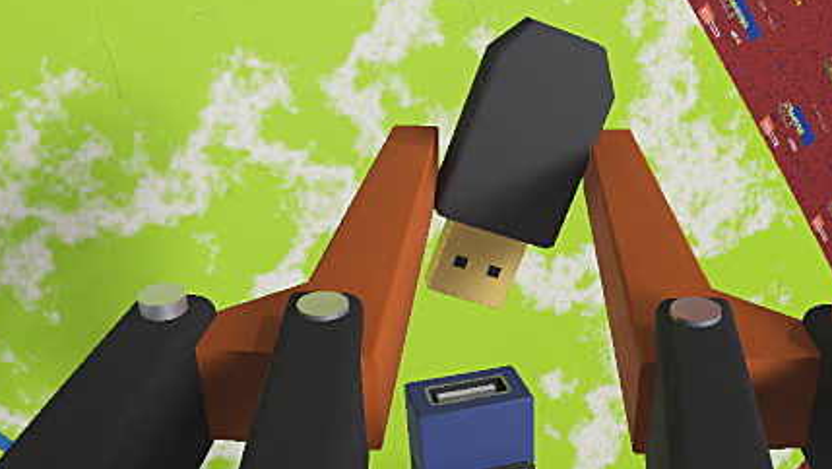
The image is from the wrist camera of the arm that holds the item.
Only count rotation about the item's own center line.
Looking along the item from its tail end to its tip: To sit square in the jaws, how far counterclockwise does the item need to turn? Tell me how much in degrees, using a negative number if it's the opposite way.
-11
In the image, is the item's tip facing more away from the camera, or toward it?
Away
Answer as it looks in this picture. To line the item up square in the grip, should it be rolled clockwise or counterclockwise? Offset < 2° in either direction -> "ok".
Clockwise
